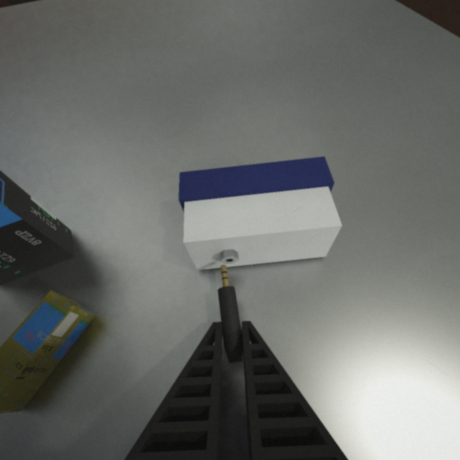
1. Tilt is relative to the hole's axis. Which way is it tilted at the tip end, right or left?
left
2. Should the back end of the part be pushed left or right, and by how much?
Left, 4°
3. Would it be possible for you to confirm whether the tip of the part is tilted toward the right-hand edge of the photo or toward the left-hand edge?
It is tilted toward the left-hand edge.
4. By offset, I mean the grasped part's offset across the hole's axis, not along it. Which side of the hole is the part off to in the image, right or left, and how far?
Left, 3.7 mm
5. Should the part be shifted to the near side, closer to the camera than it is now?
Yes
